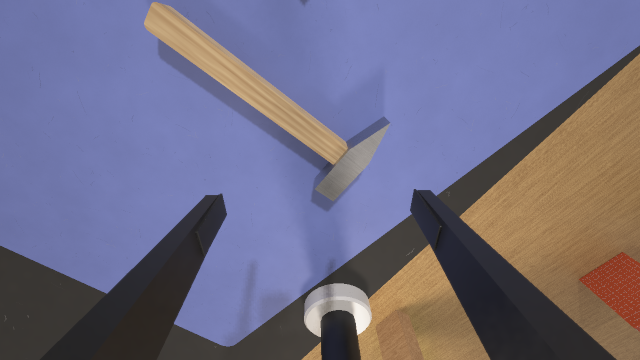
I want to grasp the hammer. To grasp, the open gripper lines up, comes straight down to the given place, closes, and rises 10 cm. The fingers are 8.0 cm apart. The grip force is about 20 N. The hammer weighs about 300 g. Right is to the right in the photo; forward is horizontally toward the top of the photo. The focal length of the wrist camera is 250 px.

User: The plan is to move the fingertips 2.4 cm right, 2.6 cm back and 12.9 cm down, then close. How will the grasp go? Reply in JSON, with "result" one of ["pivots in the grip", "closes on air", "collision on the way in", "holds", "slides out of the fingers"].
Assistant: {"result": "holds"}

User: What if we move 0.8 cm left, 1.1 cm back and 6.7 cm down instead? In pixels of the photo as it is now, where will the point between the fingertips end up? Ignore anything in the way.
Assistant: [305, 162]

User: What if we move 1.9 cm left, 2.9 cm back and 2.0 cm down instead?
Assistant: [283, 227]

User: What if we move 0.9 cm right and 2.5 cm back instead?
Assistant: [338, 245]
